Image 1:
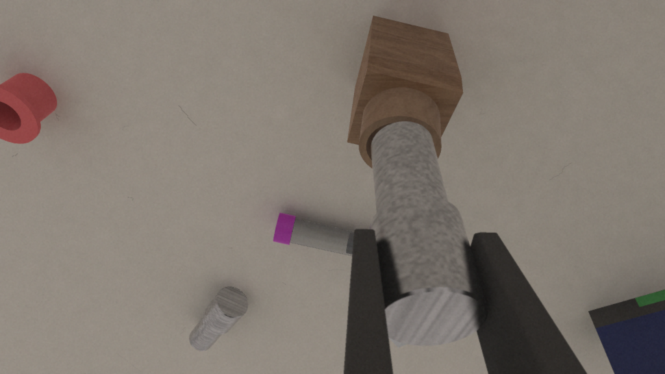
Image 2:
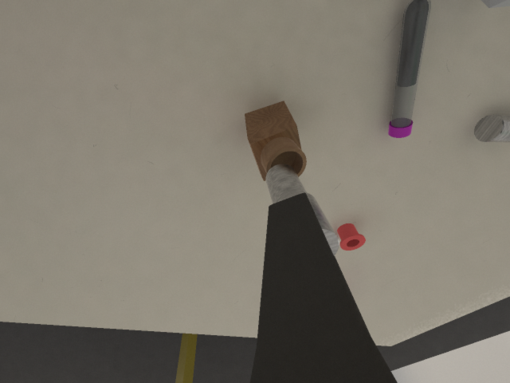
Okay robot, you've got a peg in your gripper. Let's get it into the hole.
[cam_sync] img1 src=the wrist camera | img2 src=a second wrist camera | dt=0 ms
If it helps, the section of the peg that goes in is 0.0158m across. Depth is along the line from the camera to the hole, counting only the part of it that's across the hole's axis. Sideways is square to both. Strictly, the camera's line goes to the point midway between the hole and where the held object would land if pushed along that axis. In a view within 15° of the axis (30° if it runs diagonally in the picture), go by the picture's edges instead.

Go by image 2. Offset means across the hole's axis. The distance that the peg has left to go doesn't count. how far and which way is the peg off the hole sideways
5.6 mm left

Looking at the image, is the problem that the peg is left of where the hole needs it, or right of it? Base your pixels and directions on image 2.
It's left of it.

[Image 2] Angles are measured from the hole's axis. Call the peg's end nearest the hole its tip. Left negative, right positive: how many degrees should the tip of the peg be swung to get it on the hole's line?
-4°

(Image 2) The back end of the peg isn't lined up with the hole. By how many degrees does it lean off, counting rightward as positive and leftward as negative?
-4°

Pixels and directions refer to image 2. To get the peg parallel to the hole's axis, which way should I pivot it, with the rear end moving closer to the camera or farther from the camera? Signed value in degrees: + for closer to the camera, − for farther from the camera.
-7

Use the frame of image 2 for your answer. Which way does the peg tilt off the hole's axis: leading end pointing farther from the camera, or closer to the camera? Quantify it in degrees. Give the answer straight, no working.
7 degrees farther
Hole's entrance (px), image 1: (399, 148)
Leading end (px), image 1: (401, 146)
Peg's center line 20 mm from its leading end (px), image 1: (411, 202)
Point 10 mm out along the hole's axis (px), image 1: (398, 174)
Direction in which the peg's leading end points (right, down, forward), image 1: [0.01, -0.69, 0.72]
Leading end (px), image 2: (280, 177)
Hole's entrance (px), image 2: (286, 166)
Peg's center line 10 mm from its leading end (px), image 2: (285, 188)
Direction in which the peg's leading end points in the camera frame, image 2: [-0.11, -0.54, 0.83]
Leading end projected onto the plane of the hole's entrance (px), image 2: (277, 171)
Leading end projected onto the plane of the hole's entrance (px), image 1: (402, 132)
